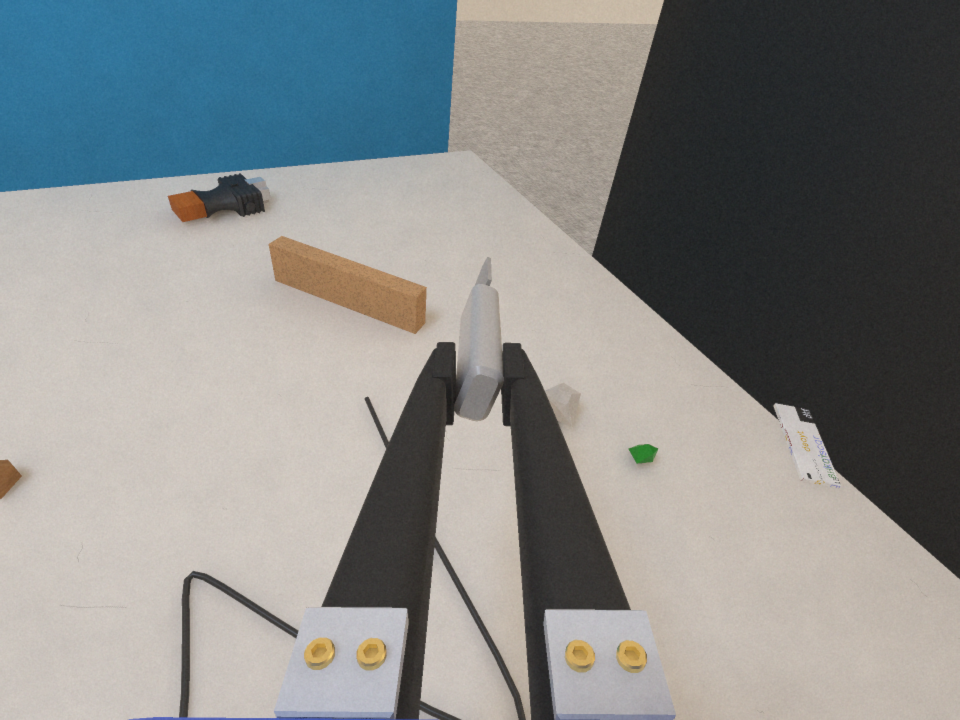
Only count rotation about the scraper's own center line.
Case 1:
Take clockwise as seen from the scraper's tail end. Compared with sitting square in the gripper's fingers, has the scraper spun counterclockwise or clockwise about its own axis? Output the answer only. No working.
clockwise

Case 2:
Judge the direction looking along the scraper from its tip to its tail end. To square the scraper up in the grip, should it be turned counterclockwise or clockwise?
clockwise
